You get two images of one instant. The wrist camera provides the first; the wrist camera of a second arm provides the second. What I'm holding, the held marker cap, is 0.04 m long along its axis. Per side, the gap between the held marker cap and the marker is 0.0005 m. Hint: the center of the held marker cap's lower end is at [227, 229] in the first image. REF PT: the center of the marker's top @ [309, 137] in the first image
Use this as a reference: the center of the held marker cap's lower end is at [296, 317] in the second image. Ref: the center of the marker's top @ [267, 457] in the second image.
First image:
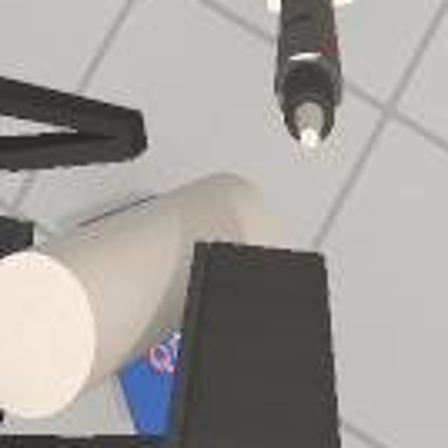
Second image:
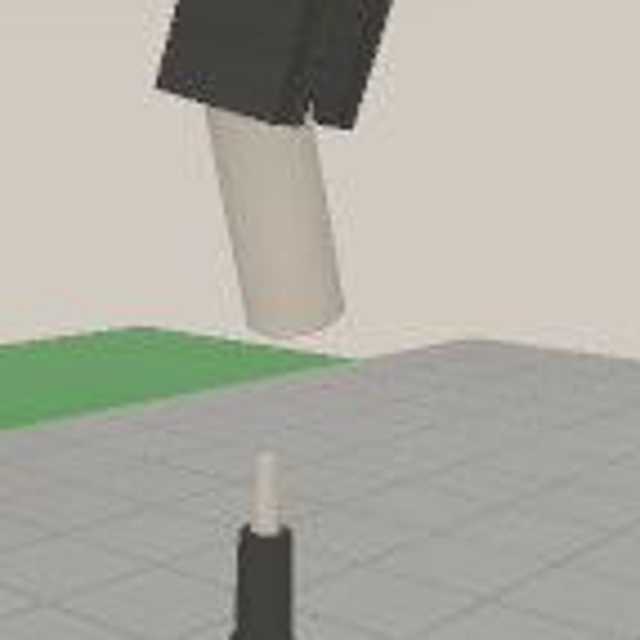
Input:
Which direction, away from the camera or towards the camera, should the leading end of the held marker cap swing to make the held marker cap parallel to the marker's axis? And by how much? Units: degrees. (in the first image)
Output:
Towards, 8°
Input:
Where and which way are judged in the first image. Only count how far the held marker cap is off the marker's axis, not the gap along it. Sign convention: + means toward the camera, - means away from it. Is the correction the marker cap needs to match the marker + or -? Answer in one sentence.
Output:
The correction is +.
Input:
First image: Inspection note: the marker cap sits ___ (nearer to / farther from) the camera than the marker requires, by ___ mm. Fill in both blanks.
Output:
Farther from, 5 mm
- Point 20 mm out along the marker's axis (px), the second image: [272, 271]
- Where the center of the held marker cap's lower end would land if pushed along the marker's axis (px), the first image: [235, 174]
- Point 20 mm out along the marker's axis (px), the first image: [311, 201]
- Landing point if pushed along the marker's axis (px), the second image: [292, 478]
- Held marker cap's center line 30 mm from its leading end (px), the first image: [90, 300]
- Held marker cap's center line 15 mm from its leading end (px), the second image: [270, 175]
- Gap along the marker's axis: 16 mm
